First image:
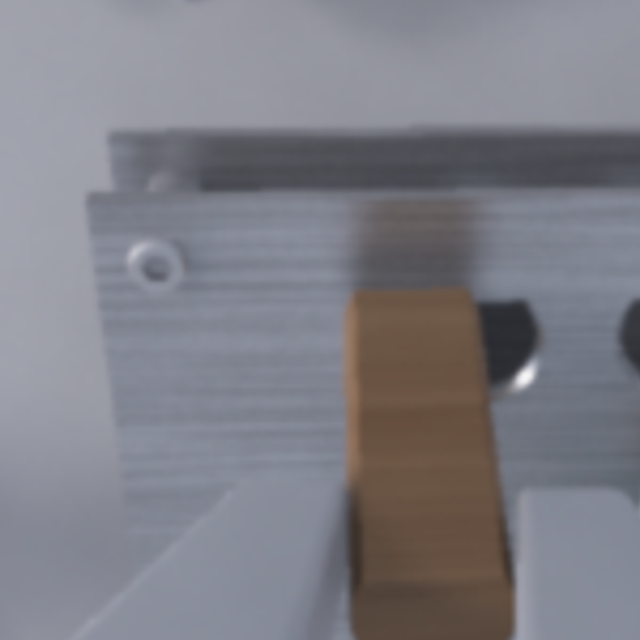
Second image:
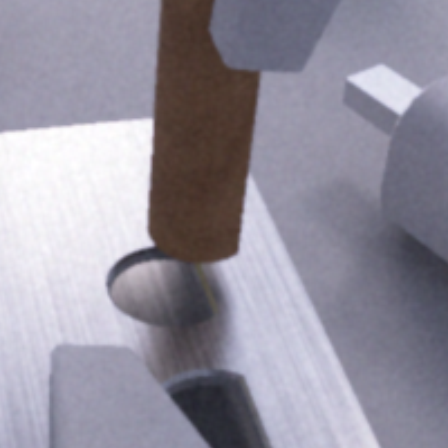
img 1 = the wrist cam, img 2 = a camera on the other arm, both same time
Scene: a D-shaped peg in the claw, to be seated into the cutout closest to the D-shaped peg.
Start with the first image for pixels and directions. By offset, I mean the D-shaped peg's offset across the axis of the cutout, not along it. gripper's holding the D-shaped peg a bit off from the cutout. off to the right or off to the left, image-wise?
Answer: to the left

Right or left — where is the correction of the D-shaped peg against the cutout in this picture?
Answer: Right

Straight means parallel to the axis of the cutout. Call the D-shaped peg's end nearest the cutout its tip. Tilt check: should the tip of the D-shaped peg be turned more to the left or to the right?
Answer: right

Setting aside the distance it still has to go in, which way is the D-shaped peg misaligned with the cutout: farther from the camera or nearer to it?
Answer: Nearer

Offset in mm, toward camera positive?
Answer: 4.3 mm

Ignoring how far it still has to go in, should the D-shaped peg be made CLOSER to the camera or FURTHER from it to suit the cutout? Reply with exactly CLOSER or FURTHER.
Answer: FURTHER
